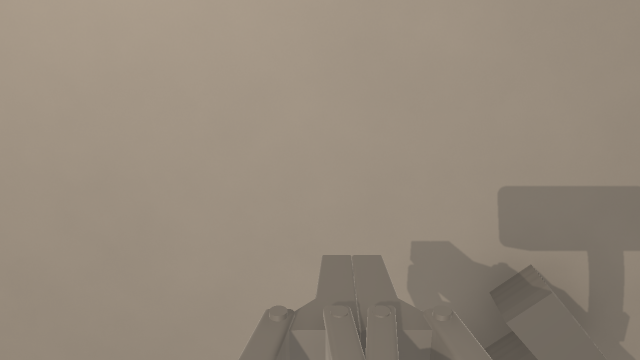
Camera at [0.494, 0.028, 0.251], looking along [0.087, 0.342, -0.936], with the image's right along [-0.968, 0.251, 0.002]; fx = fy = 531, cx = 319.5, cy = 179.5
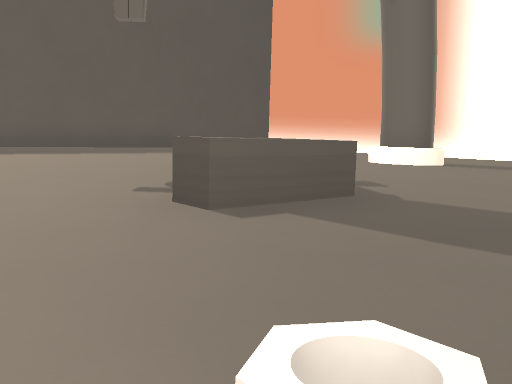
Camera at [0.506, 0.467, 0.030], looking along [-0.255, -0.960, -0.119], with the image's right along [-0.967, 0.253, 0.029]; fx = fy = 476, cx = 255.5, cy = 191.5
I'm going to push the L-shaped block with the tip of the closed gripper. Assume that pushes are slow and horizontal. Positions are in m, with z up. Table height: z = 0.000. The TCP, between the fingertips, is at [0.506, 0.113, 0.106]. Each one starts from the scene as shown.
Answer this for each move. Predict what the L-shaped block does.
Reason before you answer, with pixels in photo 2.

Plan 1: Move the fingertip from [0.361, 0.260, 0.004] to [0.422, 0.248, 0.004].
Center of mass: [274, 167]
Path: [428, 191] to [306, 188]
The line of the push goes through the center of mass.
The fingertip meets that side 53° from head-on, so it slides along it, and the force ends up right of the center of mass.
That turns it counterclockwise.
Answer: It slides, and turns counterclockwise by about 10° (seen from above).

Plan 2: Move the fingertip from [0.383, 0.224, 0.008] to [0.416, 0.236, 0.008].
Center of mass: [274, 167]
Path: [357, 176] to [309, 178]
Looking along the push, its line passes 0.001 m right of the center of mass.
That leaves almost no lever to turn it.
Answer: It slides along with almost no turn.

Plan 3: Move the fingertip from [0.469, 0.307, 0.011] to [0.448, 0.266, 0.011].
Center of mass: [274, 167]
Path: [239, 188] to [266, 177]
Looking along the push, its line passes 0.001 m right of the center of mass.
The fingertip meets that side 53° from head-on, so it slides along it, and the force ends up left of the center of mass.
That turns it clockwise.
Answer: It slides, and turns clockwise by about 15° (seen from above).

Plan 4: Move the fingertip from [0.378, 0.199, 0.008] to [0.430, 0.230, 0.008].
Center of mass: [274, 167]
Path: [344, 172] to [279, 176]
Looking along the push, its line passes 0.008 m right of the center of mass.
Pushing on the right turns it counterclockwise.
Answer: It slides, and turns counterclockwise by about 15° (seen from above).

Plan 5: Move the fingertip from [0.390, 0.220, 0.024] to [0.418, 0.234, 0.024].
Center of mass: [274, 167]
Path: [343, 148] to [305, 147]
Looking along the push, its line passes 0.001 m right of the center of mass.
That leaves almost no lever to turn it.
Answer: It slides along with almost no turn.

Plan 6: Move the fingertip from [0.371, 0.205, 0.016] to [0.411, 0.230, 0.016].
Center of mass: [274, 167]
Path: [361, 160] to [313, 162]
Looking along the push, its line passes 0.001 m left of the center of mass.
That leaves almost no lever to turn it.
Answer: It slides along with almost no turn.
